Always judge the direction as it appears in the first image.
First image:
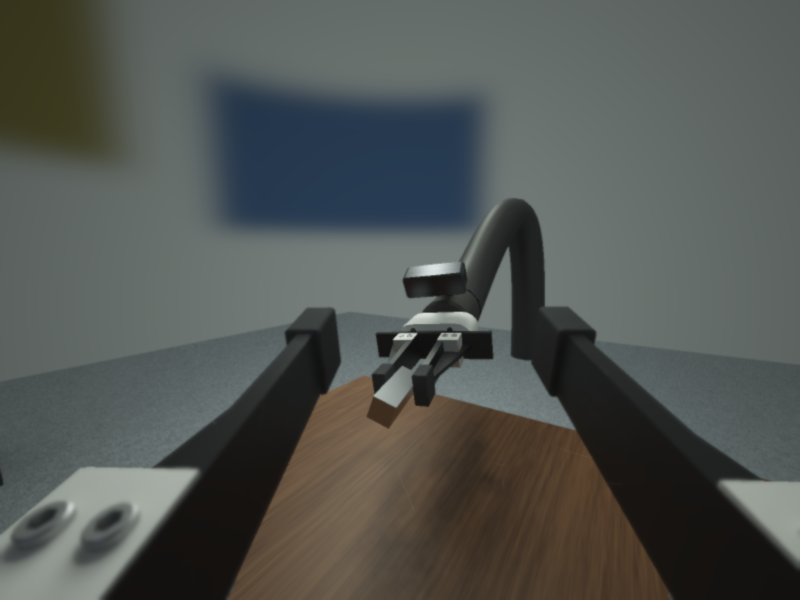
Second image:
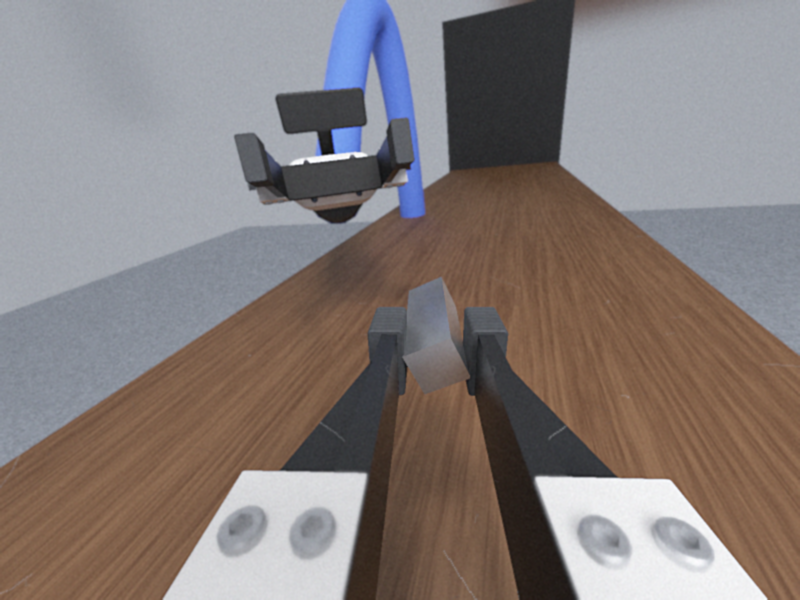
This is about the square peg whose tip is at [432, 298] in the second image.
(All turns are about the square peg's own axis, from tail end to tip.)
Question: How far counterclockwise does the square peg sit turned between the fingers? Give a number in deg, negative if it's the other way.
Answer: -24.9
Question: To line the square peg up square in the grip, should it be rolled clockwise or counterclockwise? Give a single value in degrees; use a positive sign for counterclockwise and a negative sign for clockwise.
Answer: +24.9
